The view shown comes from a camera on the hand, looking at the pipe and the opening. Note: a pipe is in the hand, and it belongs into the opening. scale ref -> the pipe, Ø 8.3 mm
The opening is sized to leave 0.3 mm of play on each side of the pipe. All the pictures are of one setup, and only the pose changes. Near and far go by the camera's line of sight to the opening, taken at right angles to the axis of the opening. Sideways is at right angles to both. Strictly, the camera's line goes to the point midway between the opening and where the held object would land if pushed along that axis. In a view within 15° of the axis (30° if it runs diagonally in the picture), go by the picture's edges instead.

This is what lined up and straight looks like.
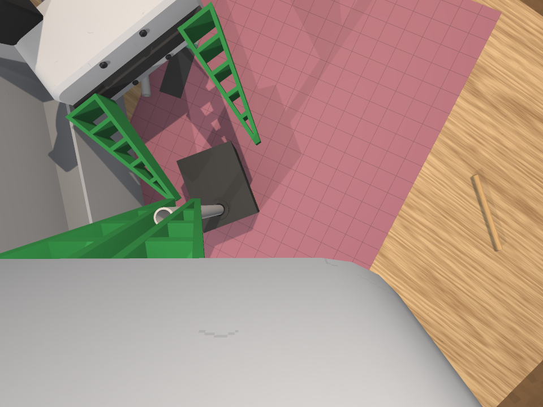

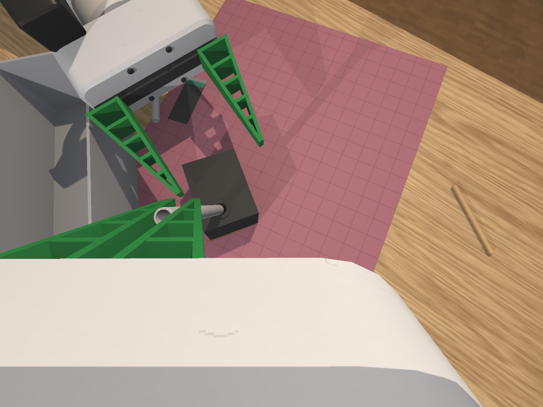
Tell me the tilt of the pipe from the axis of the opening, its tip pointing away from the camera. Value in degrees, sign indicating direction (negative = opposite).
14
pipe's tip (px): (218, 209)
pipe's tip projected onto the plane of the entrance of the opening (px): (219, 210)

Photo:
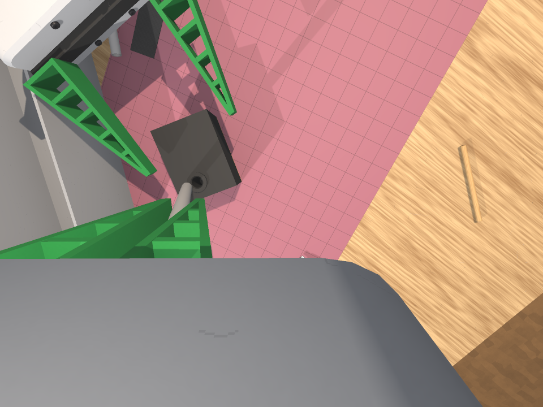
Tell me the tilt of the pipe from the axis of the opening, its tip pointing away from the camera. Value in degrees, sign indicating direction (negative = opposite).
13
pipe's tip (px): (186, 187)
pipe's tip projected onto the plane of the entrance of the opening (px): (187, 187)

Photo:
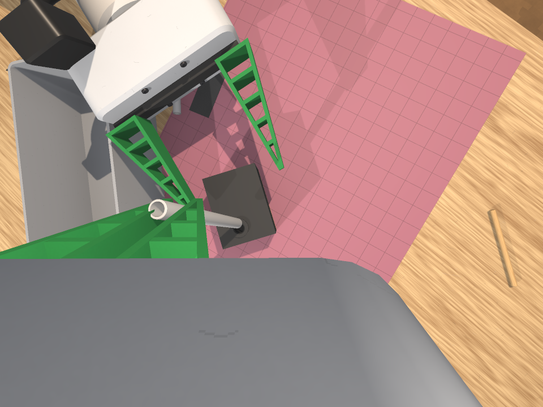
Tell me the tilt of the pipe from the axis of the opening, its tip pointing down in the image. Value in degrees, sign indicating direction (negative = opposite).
5
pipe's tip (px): (237, 223)
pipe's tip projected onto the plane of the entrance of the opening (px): (239, 222)

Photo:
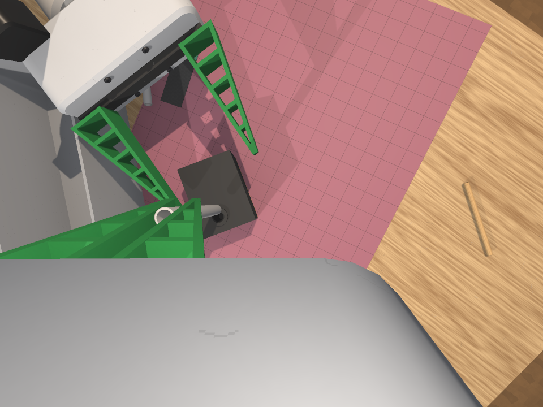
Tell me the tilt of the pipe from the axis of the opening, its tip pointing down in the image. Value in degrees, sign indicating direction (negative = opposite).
0
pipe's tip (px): (216, 209)
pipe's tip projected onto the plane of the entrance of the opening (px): (218, 209)

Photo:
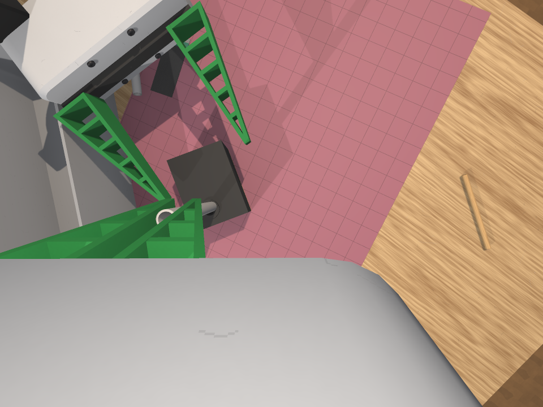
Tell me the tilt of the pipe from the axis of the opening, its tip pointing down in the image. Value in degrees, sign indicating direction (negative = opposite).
-1
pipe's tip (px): (211, 206)
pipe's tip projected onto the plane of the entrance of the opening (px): (211, 206)

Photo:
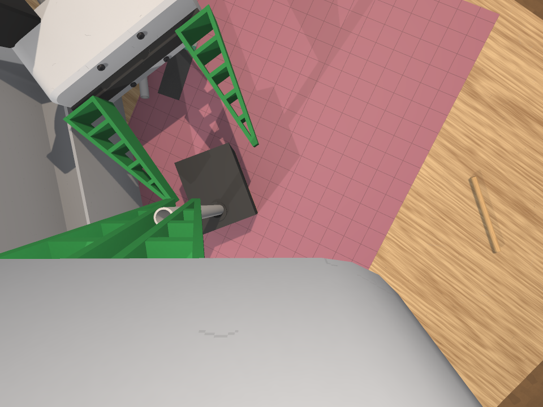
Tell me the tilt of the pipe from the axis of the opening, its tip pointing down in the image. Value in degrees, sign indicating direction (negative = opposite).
0
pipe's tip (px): (218, 209)
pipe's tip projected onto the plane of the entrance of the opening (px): (218, 209)
